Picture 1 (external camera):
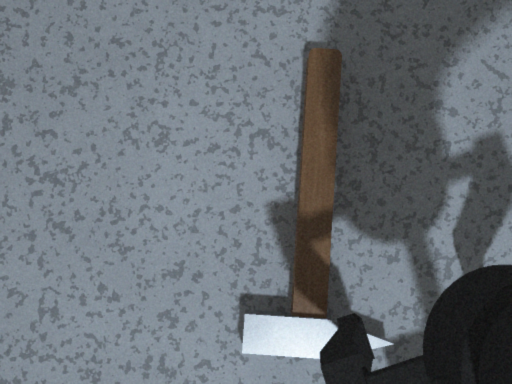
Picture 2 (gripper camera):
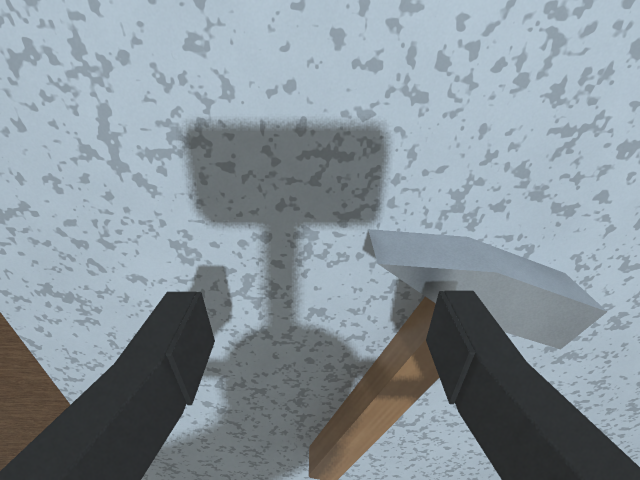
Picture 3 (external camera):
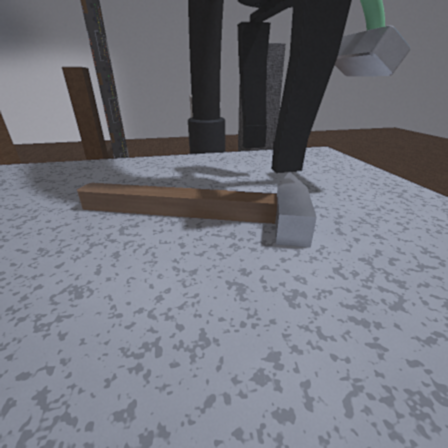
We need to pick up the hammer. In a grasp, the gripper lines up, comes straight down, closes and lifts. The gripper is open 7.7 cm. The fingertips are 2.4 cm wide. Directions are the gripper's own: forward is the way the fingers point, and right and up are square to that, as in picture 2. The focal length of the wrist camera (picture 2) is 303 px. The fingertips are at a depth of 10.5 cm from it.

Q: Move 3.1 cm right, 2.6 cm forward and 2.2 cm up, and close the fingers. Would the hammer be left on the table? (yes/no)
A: yes
